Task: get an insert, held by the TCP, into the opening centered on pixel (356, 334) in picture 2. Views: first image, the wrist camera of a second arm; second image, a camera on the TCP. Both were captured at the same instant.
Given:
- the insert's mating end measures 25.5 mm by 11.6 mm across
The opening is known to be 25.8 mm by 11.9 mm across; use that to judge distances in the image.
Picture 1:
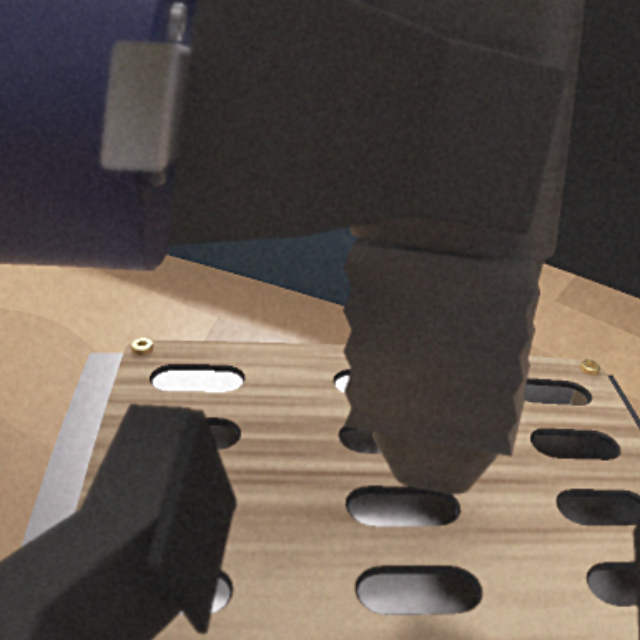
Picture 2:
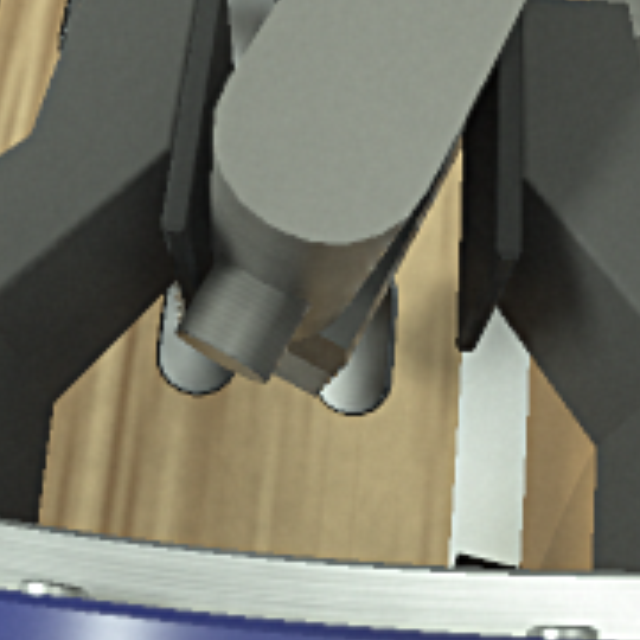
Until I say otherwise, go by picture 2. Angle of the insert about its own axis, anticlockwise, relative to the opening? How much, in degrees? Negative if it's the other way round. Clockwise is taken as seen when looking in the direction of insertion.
-22

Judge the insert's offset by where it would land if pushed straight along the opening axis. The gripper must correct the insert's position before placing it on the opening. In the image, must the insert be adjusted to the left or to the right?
To the right

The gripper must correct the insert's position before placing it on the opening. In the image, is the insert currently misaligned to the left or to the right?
To the left

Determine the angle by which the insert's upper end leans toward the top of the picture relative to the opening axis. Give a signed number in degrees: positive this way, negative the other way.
-5

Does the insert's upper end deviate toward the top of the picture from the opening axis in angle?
no

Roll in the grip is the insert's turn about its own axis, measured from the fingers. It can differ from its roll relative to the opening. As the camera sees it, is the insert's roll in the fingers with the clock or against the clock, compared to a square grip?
with the clock

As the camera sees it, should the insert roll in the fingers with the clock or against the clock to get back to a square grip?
against the clock

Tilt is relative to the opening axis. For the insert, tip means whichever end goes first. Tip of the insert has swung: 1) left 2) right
2

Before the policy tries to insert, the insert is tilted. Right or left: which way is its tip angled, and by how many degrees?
Right, 5 degrees

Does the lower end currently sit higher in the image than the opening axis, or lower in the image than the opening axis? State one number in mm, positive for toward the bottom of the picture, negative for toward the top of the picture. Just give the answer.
-3.1

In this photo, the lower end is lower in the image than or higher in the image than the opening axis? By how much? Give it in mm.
higher, 3.1 mm

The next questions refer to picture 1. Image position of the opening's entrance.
[419, 589]

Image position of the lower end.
[433, 479]

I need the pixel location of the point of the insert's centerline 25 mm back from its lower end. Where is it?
[441, 371]

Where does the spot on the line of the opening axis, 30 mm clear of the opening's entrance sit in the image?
[445, 481]

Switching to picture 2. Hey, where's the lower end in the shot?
[294, 281]

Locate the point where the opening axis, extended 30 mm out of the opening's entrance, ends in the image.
[403, 285]

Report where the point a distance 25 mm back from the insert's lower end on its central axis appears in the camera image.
[309, 242]

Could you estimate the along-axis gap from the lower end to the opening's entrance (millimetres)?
18.4 mm

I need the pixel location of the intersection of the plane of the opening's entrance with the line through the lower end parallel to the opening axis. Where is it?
[275, 312]

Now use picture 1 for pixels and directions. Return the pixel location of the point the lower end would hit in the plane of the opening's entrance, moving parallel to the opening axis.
[419, 541]

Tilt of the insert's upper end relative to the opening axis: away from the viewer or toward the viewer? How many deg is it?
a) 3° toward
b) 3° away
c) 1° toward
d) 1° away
b

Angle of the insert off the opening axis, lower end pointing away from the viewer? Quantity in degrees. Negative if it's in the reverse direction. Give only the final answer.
-3

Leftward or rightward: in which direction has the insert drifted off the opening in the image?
Leftward

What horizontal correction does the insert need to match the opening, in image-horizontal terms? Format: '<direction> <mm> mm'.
right 2.4 mm
